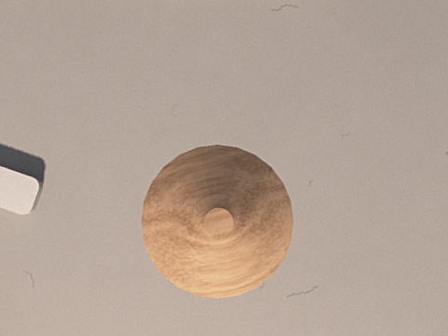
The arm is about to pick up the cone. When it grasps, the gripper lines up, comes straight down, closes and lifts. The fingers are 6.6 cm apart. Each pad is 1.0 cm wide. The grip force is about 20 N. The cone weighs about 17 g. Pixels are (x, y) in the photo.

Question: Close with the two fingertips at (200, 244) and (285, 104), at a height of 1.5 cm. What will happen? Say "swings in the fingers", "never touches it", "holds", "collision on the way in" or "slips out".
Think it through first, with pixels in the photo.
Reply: Way in: a finger hits the cone at (203, 247).
Answer: collision on the way in
